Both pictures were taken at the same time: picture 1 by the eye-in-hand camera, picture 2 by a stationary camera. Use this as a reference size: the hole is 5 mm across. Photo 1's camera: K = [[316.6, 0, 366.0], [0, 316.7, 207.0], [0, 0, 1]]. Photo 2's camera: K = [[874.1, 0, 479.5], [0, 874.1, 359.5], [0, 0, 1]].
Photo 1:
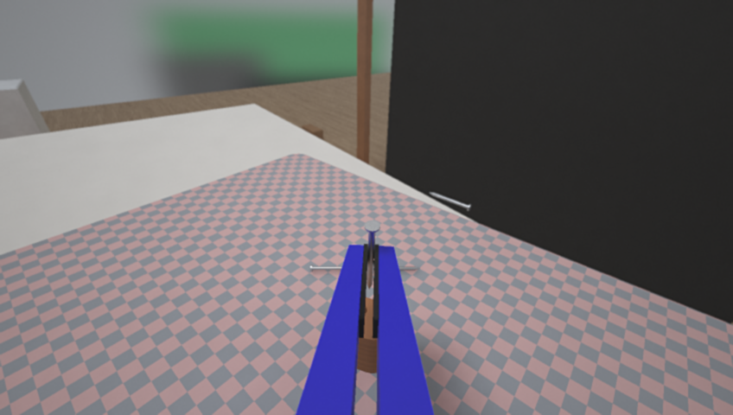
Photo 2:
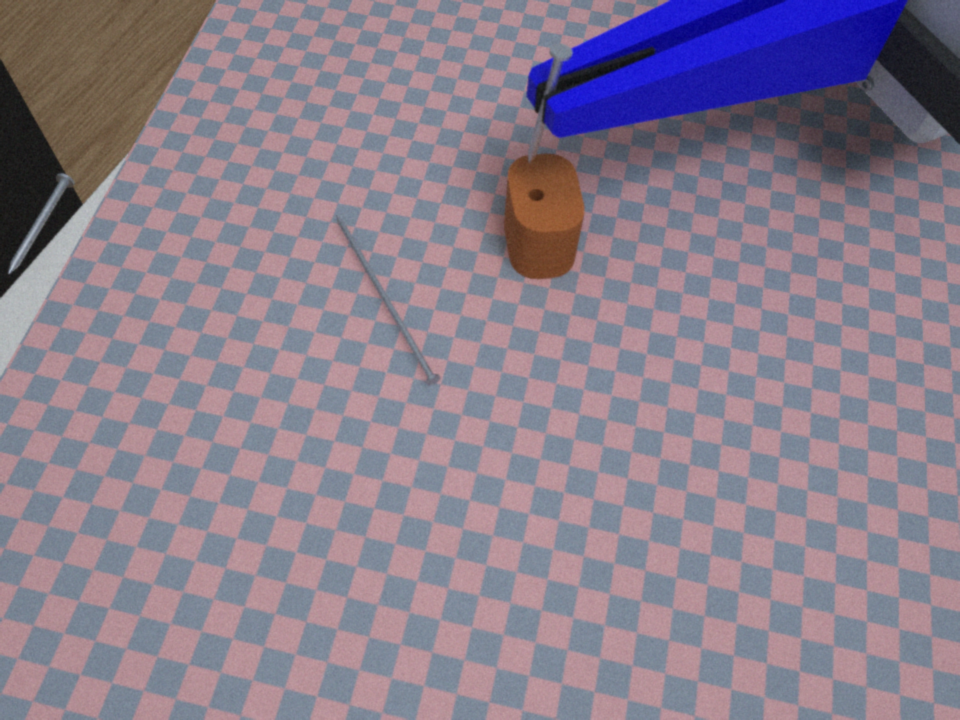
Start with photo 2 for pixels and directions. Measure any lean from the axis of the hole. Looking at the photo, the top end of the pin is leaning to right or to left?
right

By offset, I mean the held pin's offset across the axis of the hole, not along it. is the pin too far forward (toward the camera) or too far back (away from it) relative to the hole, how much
too far back, 1.6 mm

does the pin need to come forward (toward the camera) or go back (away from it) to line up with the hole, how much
forward, 1.6 mm

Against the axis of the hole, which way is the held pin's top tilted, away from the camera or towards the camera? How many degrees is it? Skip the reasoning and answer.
Away, 5°

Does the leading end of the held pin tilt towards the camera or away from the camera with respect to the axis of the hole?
Towards
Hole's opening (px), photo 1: [362, 309]
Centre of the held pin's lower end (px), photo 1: [369, 288]
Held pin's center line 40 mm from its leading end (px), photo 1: [372, 229]
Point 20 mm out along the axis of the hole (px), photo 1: [362, 280]
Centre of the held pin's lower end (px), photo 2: [529, 163]
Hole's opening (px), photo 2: [536, 194]
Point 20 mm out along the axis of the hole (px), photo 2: [541, 150]
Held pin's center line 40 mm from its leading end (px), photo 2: [559, 57]
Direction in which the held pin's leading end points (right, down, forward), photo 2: [-0.16, 0.55, 0.82]
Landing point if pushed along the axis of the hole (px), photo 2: [526, 189]
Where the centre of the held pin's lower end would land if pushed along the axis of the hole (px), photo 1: [368, 306]

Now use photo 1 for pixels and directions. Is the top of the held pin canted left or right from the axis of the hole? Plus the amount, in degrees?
0°
